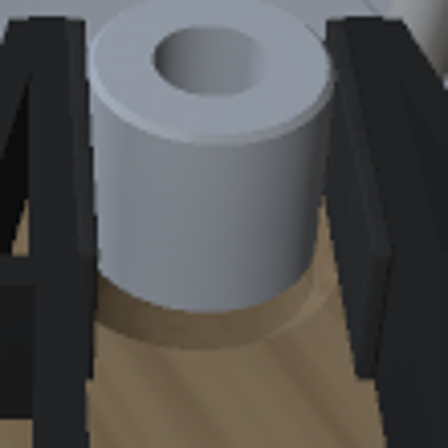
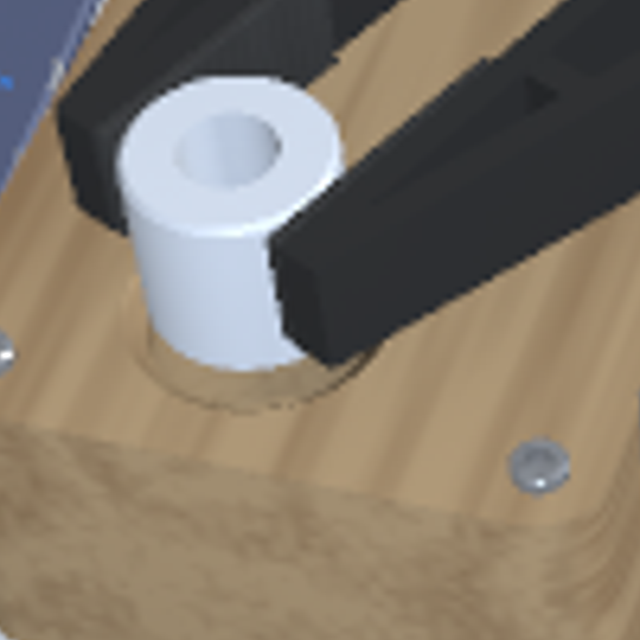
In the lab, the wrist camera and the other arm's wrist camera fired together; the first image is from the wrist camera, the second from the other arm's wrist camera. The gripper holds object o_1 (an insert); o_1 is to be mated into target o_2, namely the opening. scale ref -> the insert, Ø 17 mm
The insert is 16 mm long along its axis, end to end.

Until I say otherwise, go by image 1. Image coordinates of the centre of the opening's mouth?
(190, 244)
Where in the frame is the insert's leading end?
(198, 230)
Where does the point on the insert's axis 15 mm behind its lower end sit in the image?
(210, 66)
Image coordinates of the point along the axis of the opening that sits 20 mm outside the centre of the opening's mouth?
(207, 24)
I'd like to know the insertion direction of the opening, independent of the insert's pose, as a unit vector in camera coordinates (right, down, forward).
[0.00, 0.79, 0.61]
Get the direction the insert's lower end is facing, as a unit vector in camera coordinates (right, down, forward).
[0.00, 0.79, 0.61]
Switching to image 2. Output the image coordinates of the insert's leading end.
(254, 288)
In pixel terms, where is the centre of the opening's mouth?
(259, 307)
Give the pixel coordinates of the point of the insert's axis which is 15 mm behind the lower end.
(228, 155)
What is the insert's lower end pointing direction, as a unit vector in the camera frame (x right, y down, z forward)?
[-0.01, 0.59, 0.80]
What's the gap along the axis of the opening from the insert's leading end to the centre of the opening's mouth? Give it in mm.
2 mm
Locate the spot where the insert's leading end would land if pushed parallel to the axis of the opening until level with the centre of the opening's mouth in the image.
(257, 302)
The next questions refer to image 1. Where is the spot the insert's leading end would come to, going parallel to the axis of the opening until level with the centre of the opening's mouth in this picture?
(197, 247)
